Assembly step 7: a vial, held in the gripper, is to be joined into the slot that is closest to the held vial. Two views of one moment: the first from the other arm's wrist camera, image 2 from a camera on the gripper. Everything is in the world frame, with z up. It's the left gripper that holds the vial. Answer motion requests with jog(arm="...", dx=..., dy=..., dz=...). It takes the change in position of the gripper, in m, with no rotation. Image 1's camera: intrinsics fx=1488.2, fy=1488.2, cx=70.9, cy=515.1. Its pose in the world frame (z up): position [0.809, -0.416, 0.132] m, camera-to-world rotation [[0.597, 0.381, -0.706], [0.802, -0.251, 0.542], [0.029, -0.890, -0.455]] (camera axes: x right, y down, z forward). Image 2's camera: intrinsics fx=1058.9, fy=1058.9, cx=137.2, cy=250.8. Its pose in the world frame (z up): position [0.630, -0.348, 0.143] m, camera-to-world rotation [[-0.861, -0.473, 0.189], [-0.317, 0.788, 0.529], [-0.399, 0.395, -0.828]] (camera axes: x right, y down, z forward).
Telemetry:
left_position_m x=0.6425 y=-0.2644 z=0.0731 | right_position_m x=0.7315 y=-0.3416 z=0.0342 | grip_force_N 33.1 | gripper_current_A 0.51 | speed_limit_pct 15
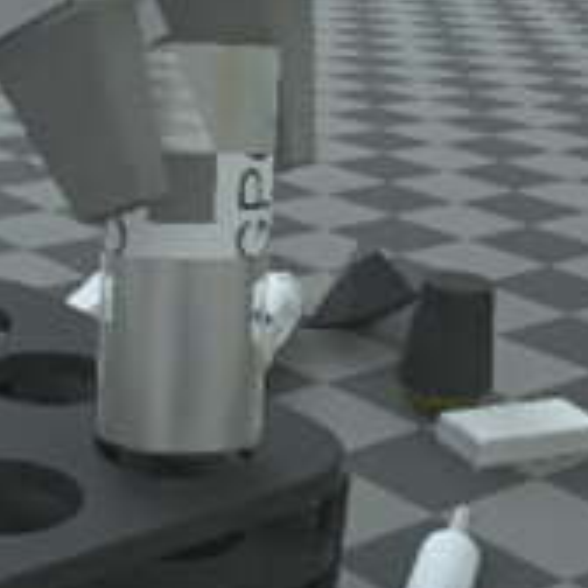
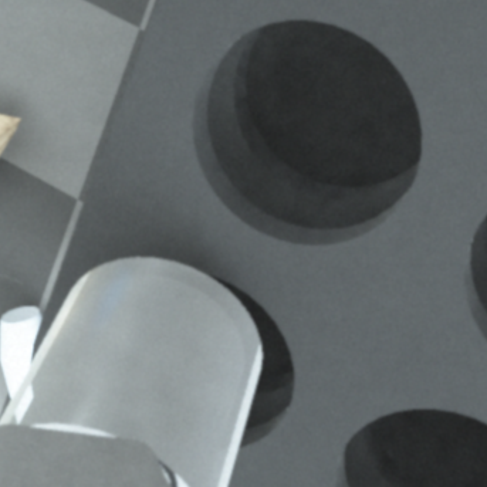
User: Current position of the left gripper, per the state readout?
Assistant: x=0.6425 y=-0.2644 z=0.0731

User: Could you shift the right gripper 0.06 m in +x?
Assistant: jog(arm="right", dx=0.0600, dy=0.0000, dz=0.0000)
